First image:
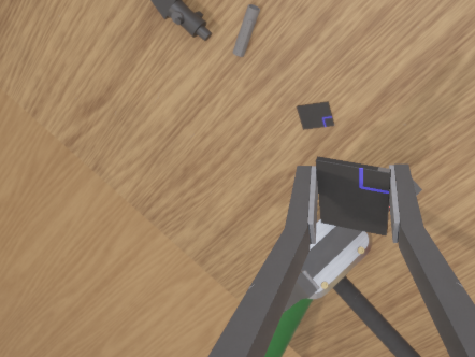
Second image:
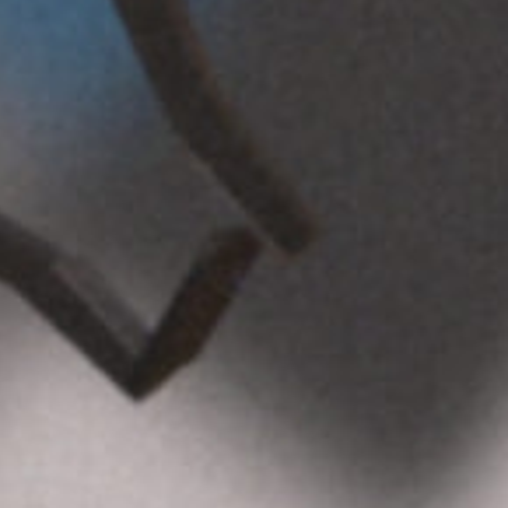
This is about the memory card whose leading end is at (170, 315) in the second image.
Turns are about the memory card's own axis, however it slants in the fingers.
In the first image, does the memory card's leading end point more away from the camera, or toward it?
away

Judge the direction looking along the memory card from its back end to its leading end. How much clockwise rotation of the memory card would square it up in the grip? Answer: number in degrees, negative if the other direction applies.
-15.0

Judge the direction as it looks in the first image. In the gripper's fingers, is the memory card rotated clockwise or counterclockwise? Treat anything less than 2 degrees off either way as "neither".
clockwise

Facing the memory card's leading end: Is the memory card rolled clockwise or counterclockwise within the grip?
counterclockwise
